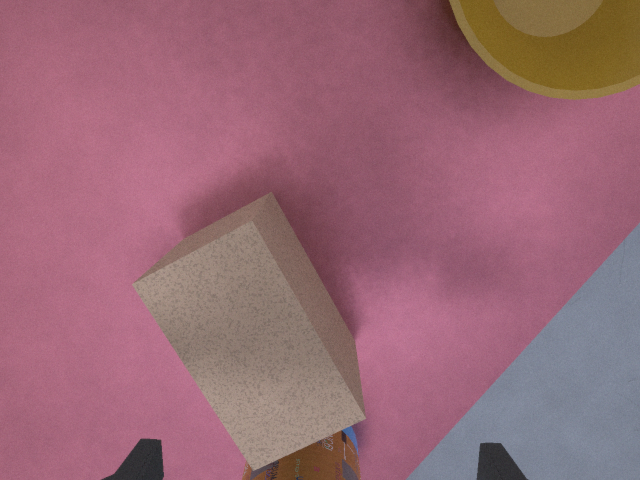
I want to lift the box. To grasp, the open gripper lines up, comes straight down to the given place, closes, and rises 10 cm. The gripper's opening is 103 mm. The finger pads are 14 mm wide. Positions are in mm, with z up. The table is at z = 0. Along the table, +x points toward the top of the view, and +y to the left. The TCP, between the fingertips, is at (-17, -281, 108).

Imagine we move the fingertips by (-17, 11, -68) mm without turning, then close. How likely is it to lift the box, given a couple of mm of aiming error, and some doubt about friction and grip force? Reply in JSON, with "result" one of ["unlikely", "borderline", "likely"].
{"result": "unlikely"}
